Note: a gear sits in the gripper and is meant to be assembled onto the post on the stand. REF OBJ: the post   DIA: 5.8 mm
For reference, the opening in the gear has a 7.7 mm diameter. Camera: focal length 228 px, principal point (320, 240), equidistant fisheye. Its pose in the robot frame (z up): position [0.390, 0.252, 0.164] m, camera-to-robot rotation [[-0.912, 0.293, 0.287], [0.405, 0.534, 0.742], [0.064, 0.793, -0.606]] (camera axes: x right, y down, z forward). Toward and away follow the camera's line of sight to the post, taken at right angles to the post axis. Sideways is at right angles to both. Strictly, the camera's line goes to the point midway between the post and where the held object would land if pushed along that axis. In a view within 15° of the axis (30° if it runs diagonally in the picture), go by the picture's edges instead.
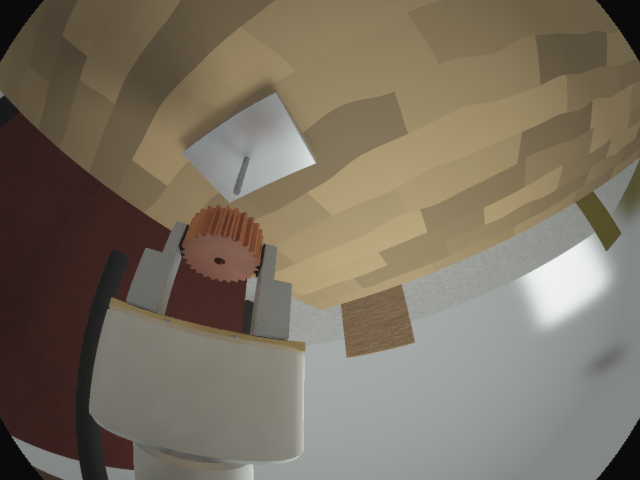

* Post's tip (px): (236, 192)
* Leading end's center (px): (226, 233)
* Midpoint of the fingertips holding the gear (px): (225, 241)
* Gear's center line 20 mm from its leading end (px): (220, 256)
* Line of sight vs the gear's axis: 50°
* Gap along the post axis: 0.0379 m
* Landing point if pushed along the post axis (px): (236, 196)
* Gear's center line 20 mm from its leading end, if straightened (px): (221, 257)
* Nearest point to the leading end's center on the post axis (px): (226, 228)
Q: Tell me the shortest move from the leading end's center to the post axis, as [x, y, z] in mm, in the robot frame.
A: [-3.4, -3.7, 0.0]
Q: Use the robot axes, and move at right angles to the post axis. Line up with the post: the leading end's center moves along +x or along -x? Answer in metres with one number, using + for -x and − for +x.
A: 0.0034
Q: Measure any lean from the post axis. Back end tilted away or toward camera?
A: toward
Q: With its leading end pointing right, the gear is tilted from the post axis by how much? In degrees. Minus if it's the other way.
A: 1
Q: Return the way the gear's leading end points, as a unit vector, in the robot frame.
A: [0.02, 0.05, -1.00]
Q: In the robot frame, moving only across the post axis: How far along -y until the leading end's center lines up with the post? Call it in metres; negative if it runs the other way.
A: 0.0037
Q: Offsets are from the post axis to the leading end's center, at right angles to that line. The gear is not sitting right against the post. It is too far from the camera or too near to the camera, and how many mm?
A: Too far from the camera, by 5.0 mm.
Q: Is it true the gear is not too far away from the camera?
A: No
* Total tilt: 3°
